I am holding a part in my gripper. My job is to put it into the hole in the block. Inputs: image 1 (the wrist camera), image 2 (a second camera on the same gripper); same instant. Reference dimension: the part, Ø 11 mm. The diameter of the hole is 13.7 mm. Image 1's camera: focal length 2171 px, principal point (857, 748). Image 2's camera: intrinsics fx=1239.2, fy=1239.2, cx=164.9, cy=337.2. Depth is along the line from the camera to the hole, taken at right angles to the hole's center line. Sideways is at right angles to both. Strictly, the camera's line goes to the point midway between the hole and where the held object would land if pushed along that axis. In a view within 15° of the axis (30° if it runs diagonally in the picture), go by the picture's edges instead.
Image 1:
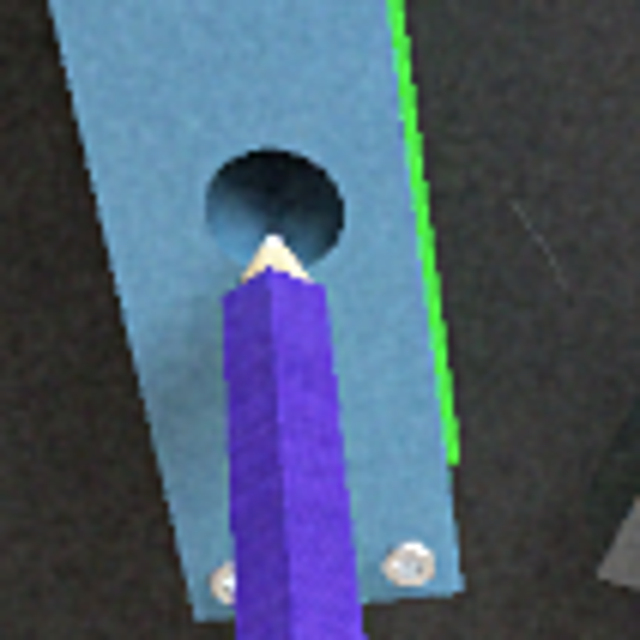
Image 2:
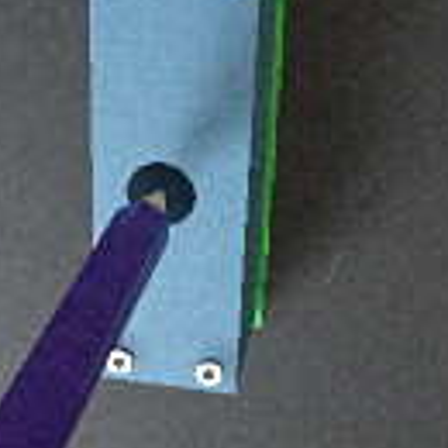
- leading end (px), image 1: (272, 239)
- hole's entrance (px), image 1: (274, 212)
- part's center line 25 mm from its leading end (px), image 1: (282, 379)
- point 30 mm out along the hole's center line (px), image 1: (277, 369)
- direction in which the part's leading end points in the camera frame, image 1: [-0.23, -0.68, 0.70]
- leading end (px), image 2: (160, 193)
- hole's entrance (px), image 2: (160, 194)
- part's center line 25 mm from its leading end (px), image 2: (128, 253)
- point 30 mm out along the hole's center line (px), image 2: (125, 273)
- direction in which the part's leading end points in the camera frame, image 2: [0.23, -0.51, 0.83]
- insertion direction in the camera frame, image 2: [0.20, -0.55, 0.81]
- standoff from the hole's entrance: 3 mm
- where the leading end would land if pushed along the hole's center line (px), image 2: (163, 187)
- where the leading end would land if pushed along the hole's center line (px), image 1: (272, 227)
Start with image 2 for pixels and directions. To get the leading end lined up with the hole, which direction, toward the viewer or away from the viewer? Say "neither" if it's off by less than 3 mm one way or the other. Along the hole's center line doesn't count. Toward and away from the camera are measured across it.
neither
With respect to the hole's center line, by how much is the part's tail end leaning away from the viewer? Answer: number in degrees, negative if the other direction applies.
-1.7
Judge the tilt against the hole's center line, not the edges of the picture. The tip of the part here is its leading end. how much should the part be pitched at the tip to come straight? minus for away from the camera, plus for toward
+1.7°
